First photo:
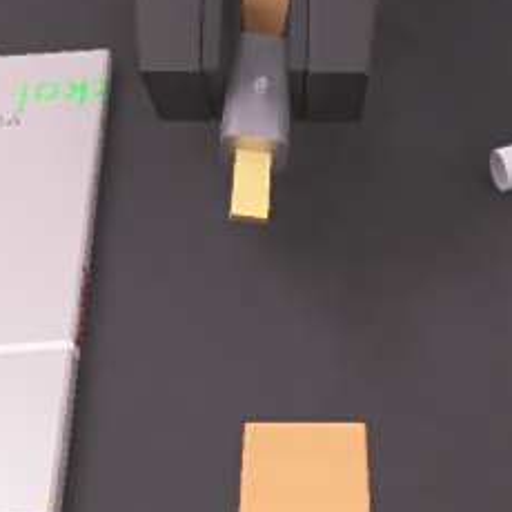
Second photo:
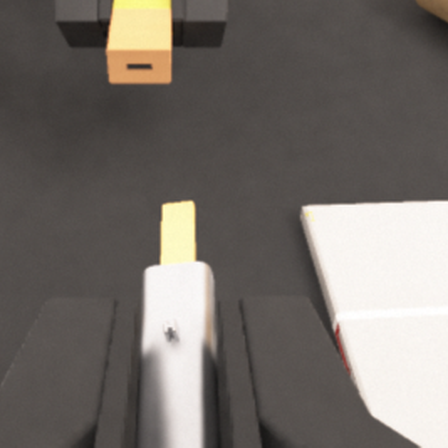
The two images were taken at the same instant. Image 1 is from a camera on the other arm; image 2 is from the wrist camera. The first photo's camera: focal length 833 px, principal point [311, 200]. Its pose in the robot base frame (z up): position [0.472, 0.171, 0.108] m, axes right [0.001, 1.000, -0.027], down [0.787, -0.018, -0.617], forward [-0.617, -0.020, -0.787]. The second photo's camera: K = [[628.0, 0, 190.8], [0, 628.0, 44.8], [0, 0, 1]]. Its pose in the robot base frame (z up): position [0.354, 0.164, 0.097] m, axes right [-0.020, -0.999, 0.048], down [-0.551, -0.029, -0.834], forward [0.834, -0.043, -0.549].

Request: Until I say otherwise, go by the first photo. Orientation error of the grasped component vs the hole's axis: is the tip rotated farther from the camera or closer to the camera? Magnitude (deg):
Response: 0°
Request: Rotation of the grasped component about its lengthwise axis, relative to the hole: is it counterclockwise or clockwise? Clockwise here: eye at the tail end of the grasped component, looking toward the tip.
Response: Counterclockwise
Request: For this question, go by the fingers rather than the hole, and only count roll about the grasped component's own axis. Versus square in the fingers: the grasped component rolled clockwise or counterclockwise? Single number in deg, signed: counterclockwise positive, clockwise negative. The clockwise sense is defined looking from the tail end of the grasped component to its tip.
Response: 10
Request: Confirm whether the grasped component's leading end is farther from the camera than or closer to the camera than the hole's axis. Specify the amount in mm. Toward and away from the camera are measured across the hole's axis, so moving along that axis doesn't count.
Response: 1.0 mm farther
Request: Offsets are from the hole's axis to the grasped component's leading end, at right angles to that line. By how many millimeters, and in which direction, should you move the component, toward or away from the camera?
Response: 1.0 mm toward the camera
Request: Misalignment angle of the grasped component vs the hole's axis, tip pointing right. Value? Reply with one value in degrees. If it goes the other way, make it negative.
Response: 0
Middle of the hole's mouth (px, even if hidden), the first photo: [305, 443]
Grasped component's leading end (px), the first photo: [248, 218]
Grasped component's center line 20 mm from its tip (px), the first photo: [256, 106]
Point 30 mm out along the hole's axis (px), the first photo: [306, 204]
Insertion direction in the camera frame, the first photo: [0.00, 0.73, -0.69]
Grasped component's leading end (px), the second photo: [178, 205]
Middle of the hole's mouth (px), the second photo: [139, 66]
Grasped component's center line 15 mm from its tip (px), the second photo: [178, 309]
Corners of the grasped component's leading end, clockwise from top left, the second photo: [162, 204], [192, 201], [194, 206], [164, 209]
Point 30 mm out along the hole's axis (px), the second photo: [128, 212]
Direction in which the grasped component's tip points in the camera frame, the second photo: [-0.02, -0.63, 0.78]
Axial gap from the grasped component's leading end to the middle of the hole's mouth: 28.3 mm
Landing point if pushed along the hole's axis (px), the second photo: [178, 69]
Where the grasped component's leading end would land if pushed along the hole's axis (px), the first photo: [232, 446]
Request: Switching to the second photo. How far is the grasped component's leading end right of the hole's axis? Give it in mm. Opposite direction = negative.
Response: 6.7
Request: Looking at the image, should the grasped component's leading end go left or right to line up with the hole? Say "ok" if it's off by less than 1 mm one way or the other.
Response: Left
